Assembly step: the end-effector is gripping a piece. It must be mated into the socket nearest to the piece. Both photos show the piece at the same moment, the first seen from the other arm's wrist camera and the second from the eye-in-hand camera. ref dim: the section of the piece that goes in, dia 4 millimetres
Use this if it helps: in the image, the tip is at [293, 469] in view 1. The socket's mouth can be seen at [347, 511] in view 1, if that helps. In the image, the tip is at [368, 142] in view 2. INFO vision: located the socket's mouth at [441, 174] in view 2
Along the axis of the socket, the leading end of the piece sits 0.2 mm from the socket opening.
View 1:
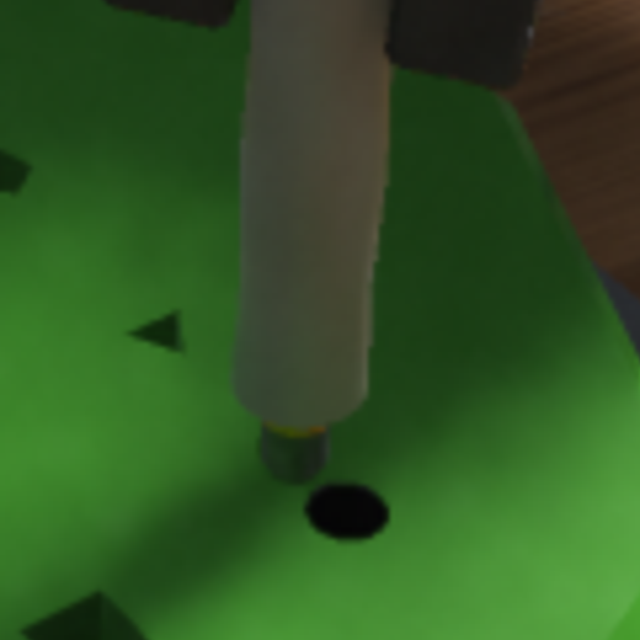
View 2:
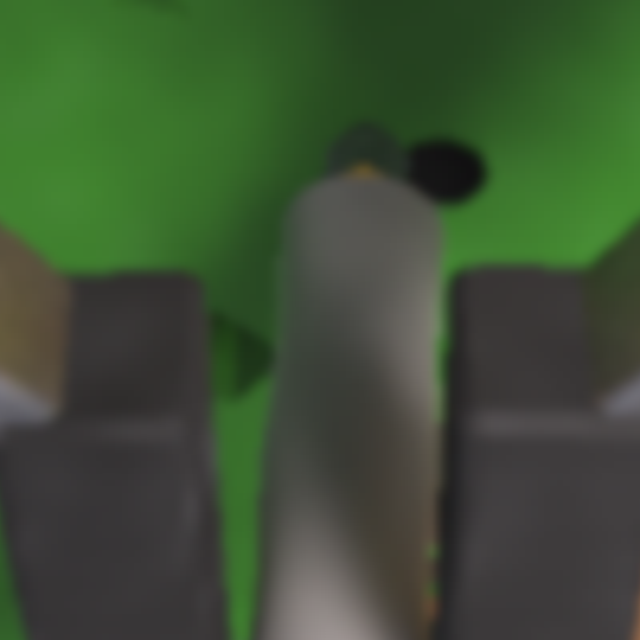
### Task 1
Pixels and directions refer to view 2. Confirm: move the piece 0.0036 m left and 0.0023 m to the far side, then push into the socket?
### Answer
No. That move goes the wrong way. Shift the piece 0.0036 m right and 0.0023 m to the far side. Then push it straight in.

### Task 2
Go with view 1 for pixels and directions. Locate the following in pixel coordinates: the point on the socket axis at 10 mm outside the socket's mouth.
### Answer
[364, 382]

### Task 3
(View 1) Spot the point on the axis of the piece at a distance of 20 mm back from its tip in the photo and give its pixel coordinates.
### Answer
[311, 195]

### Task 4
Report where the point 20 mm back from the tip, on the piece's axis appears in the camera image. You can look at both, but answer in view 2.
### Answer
[350, 439]

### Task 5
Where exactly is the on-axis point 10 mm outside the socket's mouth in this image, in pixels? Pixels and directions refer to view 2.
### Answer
[445, 312]

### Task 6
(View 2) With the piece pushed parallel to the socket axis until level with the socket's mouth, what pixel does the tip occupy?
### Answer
[368, 139]

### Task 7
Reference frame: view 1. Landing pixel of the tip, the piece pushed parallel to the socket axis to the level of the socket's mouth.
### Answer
[292, 472]
